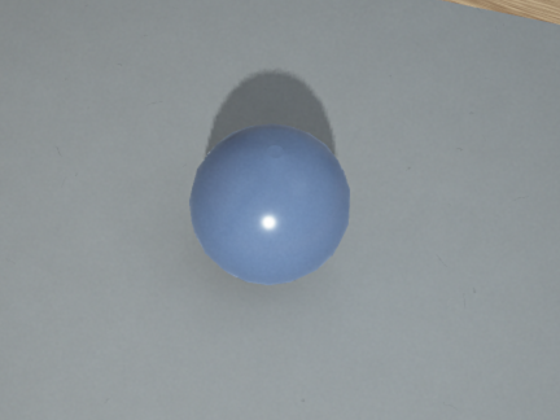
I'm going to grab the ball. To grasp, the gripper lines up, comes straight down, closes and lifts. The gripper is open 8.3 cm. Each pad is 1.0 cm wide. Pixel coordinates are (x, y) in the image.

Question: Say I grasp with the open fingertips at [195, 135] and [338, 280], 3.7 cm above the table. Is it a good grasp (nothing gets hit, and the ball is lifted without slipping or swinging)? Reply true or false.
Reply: true
